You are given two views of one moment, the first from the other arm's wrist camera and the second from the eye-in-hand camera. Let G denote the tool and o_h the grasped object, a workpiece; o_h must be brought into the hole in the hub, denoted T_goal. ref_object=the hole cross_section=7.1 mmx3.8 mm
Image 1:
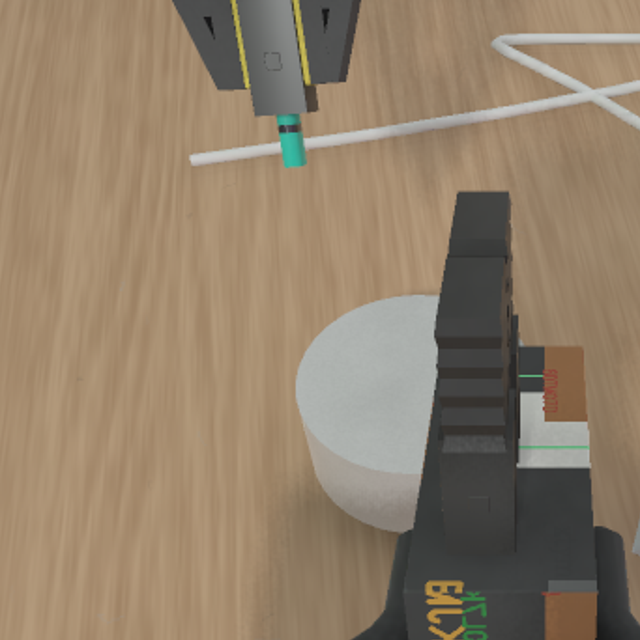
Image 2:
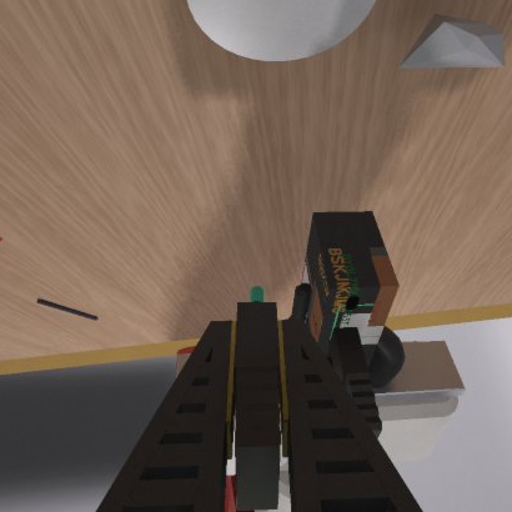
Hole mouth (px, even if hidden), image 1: (494, 371)
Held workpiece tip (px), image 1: (295, 165)
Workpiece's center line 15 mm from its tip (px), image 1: (279, 60)
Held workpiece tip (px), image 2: (256, 296)
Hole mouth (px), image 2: (352, 303)
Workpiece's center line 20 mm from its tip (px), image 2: (257, 373)
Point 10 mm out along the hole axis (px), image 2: (360, 334)
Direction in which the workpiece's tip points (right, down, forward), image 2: [-0.04, -0.36, 0.93]
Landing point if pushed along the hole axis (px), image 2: (252, 233)
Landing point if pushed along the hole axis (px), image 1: (312, 275)
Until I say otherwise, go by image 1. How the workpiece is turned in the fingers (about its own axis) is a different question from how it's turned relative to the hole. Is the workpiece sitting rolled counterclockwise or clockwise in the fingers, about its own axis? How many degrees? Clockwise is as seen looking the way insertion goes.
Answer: 0°
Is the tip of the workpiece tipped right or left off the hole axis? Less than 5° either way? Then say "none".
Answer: none
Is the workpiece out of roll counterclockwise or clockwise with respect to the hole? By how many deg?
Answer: 2° counterclockwise
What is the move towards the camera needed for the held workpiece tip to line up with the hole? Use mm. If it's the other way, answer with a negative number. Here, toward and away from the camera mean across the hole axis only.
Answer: 37
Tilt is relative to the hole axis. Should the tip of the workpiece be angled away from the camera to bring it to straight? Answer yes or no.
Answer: yes
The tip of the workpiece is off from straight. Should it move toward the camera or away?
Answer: away
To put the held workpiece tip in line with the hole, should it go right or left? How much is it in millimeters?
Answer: 26 mm right
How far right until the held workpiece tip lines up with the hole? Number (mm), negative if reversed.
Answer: 26
